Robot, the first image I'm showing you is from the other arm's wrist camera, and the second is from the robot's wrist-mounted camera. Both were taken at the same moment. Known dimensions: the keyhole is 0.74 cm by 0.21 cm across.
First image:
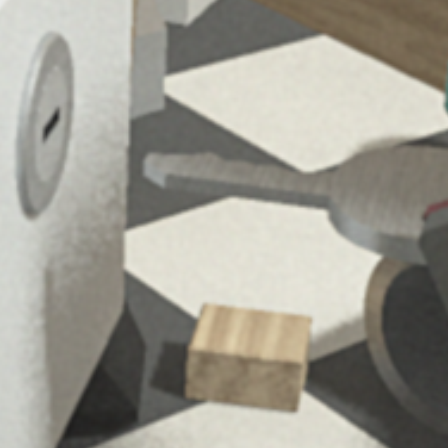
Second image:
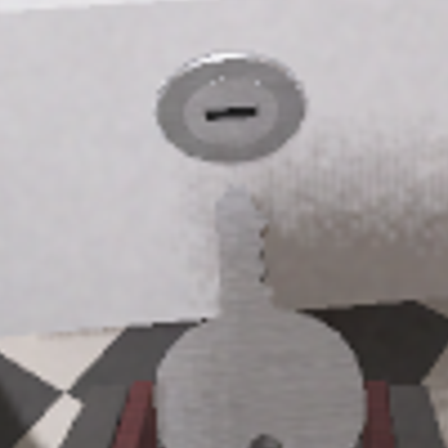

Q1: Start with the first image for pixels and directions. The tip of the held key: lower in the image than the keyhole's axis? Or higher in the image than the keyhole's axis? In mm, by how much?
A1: lower, 3.0 mm
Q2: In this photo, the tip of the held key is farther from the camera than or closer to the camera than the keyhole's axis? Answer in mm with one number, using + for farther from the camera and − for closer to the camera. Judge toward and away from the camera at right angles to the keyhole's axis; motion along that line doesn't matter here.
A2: +1.6
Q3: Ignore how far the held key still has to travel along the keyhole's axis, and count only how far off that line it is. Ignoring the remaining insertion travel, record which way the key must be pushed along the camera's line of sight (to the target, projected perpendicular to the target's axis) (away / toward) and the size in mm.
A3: Toward, 1.6 mm
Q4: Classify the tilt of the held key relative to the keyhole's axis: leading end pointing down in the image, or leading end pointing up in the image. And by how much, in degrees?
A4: 0°
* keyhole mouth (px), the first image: x=50, y=124
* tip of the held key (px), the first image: x=146, y=164
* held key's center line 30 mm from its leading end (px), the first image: x=404, y=199
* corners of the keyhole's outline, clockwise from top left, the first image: x=59, y=103, x=59, y=120, x=41, y=146, x=42, y=129
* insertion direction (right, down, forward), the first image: [-0.98, -0.15, 0.12]
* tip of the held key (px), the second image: x=239, y=189
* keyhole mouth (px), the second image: x=231, y=113
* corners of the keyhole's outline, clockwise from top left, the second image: x=204, y=110, x=257, y=106, x=258, y=116, x=205, y=120
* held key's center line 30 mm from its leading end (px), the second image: x=257, y=375
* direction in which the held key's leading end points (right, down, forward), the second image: [-0.11, -0.76, 0.64]
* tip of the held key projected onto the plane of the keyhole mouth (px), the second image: x=233, y=130
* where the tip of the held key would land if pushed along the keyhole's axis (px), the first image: x=51, y=151
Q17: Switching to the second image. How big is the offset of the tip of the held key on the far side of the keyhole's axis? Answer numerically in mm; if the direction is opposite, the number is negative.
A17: +3.4
